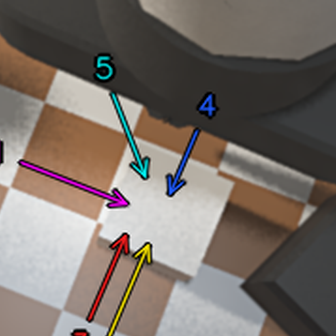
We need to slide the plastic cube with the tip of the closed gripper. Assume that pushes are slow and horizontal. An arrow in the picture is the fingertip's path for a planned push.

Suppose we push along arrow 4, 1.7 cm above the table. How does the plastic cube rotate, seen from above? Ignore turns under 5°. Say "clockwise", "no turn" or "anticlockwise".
no turn
